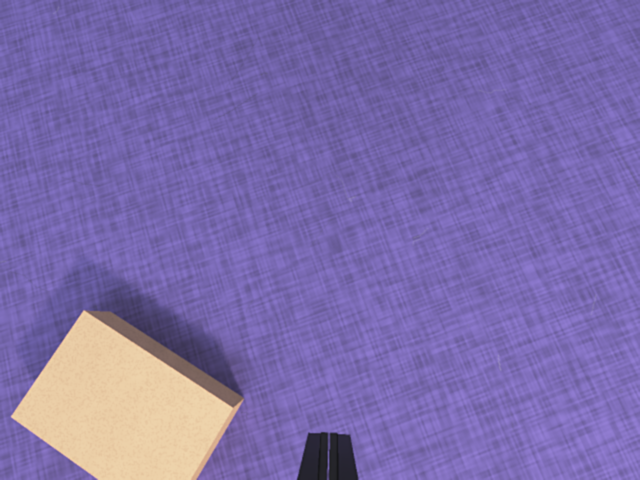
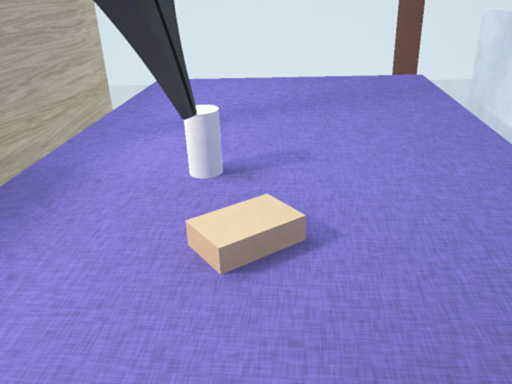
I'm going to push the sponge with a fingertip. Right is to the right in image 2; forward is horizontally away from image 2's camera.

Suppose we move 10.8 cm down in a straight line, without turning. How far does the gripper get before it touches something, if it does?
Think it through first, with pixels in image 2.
Path of the gripper's tip: (190, 117) to (204, 259)
Height above the table: 16.1 cm to 5.3 cm
Nothing is in the way.
Answer: All the way
